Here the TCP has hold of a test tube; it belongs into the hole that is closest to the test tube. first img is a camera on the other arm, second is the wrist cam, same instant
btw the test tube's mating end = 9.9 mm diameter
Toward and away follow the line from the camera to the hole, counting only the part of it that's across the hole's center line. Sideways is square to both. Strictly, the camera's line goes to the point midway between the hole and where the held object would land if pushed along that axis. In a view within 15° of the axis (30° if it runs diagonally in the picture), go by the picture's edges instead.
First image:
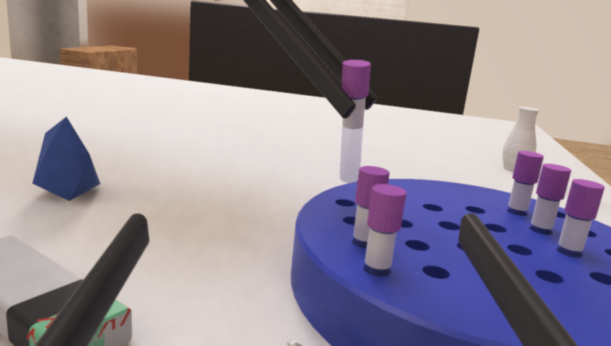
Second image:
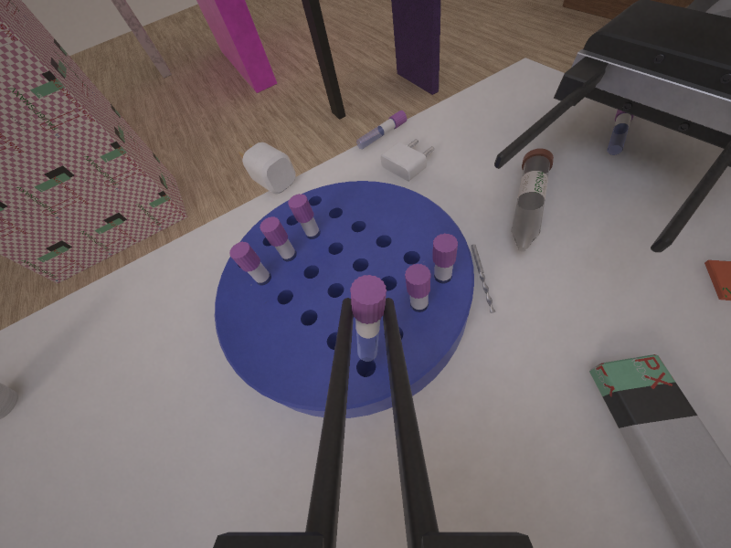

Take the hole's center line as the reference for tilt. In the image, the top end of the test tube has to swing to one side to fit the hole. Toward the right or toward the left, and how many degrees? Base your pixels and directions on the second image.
Toward the left, 10°

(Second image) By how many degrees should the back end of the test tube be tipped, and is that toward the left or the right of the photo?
10°, toward the left.

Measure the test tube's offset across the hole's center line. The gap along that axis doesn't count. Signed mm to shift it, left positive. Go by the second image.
4.2 mm

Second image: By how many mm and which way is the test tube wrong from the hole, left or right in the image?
4.2 mm right

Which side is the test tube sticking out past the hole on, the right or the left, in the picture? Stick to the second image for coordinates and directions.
right

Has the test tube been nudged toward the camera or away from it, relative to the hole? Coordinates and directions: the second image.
Away from it
